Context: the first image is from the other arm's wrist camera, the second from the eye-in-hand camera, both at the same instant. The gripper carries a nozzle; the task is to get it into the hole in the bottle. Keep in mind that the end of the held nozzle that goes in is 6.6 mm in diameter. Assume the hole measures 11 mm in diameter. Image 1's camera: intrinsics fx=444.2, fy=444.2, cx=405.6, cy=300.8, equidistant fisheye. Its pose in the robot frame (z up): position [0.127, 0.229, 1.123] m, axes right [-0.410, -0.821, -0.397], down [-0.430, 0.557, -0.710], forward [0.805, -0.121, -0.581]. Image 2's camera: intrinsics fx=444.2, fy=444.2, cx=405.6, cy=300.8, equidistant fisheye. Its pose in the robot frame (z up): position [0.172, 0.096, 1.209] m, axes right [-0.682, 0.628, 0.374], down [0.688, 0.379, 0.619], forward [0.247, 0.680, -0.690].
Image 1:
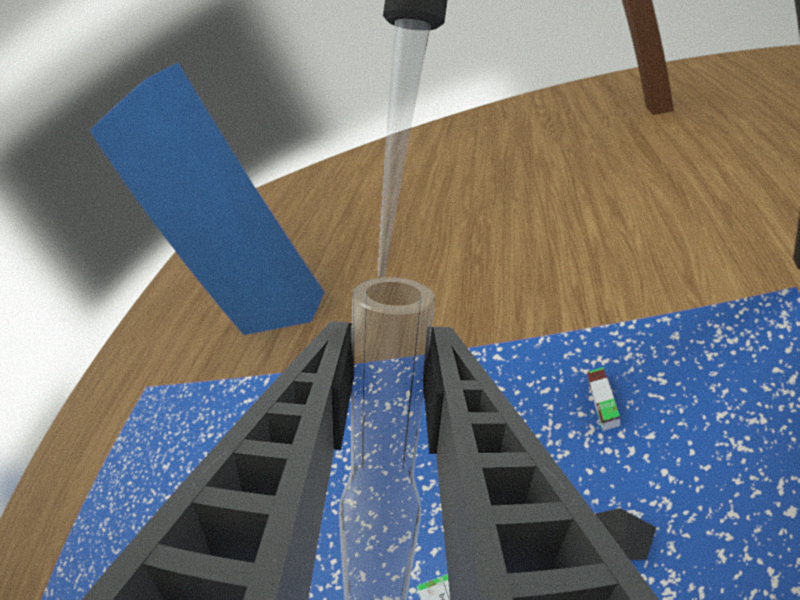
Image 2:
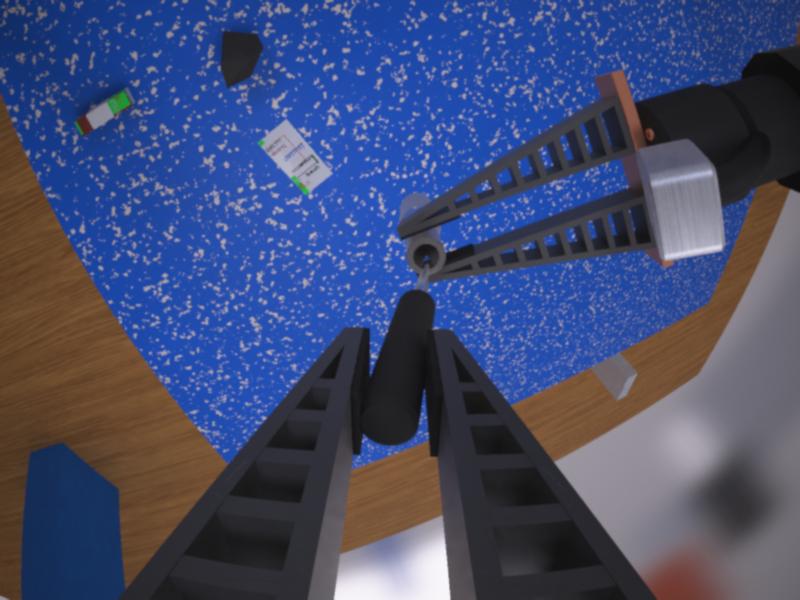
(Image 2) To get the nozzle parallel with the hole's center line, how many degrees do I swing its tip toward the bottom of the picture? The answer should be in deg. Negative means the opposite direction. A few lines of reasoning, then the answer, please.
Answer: Tip at [427, 265]
50 mm back along its center line: [416, 307]
If it were straight, that would be at [435, 308]
The difference has a component of 1.5 px toward the top of the picture
At about 3.08 px/mm, that's 1.5 / 3.08 = 0.5 mm
Its rear end leans asin(0.5 / 50) = 1° that way, so its tip points toward the bottom of the picture
So: -1
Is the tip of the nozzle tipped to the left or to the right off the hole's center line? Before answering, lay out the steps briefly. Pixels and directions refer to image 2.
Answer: Tip at [427, 265]
50 mm back along its center line: [416, 307]
If it were straight, that would be at [435, 308]
The difference has a component of 18.9 px to the left
At about 3.29 px/mm, that's 18.9 / 3.29 = 5.7 mm
Its rear end leans asin(5.7 / 50) = 7° that way, so its tip points to the right
So: Right
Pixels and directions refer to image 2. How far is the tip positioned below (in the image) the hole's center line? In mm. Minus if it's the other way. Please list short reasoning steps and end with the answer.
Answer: Tip at [427, 265], hole at [426, 256]
Gap along the axis ≈ 3.1 mm
Pushed straight in, it lands at [426, 263]
Its miss has a component of 6.6 px toward the bottom of the picture
Scale that way ≈ 2.32 px/mm
Offset = 6.6 / 2.32 = 2.8 mm
So: 2.8
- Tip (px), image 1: [381, 276]
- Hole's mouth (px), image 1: [393, 293]
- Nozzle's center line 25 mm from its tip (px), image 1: [396, 148]
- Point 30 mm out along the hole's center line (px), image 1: [404, 139]
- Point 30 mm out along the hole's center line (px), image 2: [430, 277]
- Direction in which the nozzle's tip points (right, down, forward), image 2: [0.11, -0.33, 0.94]
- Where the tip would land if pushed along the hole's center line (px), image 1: [380, 290]
